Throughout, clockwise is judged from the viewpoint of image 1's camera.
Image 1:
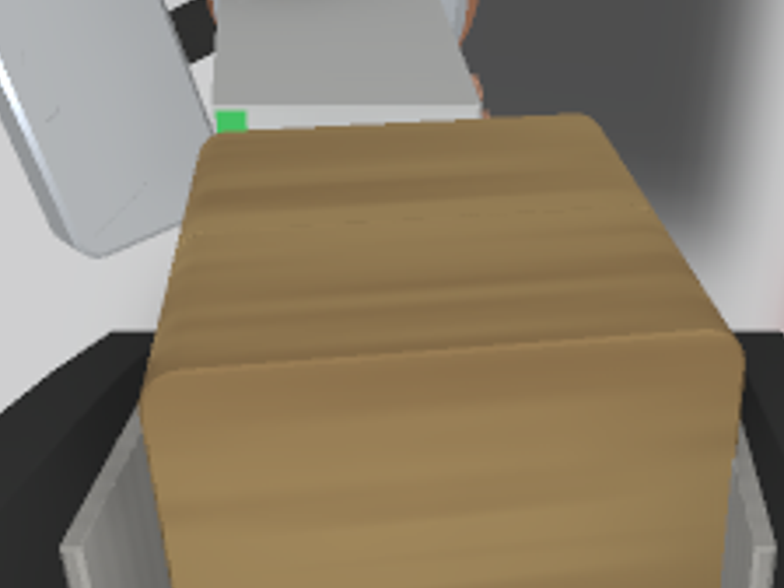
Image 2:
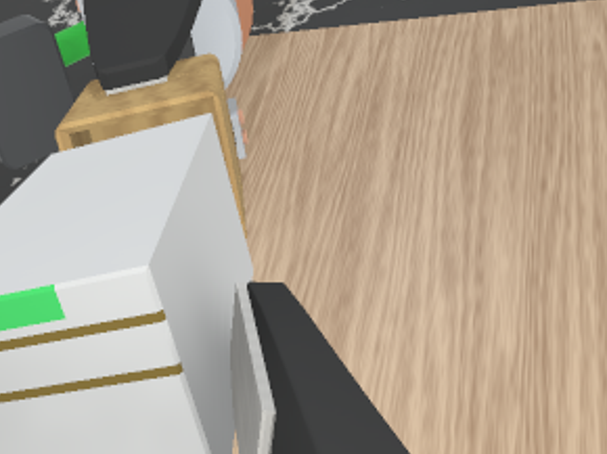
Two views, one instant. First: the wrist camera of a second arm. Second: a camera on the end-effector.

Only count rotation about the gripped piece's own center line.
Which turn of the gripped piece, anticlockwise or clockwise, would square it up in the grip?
anticlockwise
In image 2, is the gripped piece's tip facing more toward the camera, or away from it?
away
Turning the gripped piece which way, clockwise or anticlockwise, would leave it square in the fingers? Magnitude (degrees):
18° anticlockwise
